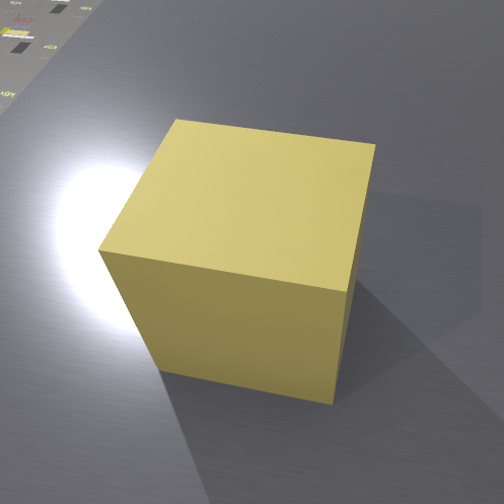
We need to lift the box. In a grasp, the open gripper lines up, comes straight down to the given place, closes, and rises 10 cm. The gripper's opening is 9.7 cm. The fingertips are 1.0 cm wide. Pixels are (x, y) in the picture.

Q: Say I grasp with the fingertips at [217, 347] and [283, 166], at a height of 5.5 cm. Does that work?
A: Yes.
